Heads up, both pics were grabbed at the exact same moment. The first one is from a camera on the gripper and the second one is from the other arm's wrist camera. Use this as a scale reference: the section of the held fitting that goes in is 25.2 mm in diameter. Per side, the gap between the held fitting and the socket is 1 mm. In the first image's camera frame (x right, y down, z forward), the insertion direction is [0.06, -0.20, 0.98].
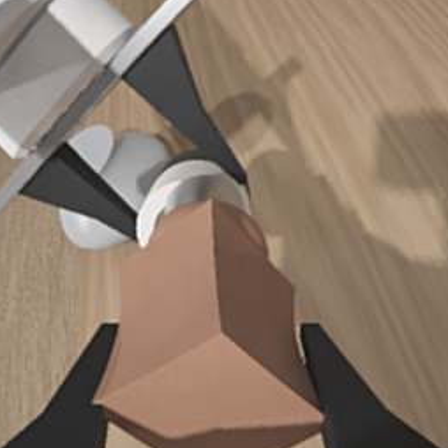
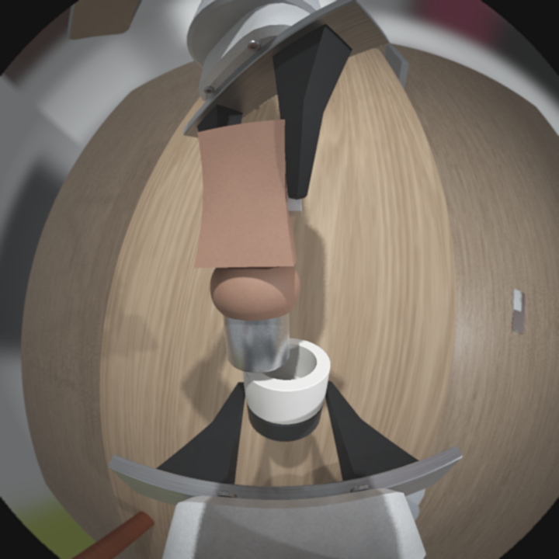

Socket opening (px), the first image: [192, 233]
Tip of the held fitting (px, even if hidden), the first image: [204, 208]
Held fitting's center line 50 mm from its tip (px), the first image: [209, 308]
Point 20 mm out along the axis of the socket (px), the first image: [185, 262]
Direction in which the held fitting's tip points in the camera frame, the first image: [-0.05, -0.28, 0.96]
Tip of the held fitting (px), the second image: [258, 357]
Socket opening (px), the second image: [286, 359]
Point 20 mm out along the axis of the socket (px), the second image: [287, 319]
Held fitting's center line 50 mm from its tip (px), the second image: [253, 229]
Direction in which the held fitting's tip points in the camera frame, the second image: [0.02, 0.99, 0.17]
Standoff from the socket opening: 5.0 mm
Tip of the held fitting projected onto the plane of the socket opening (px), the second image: [258, 366]
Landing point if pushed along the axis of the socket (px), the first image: [206, 202]
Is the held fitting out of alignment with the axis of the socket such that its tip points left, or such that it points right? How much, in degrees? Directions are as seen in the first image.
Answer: Left, 7.1 degrees
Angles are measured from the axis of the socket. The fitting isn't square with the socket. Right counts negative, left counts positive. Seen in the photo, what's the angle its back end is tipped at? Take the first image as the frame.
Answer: -7.1°
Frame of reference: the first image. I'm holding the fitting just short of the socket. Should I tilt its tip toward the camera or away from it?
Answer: Away from the camera.
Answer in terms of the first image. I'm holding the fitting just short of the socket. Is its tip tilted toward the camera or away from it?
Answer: Toward the camera.
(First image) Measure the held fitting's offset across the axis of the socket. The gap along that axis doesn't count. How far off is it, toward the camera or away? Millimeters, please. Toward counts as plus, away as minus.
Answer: +12.4 mm
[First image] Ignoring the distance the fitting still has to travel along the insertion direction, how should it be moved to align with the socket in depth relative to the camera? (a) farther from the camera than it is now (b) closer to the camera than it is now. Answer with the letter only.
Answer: a
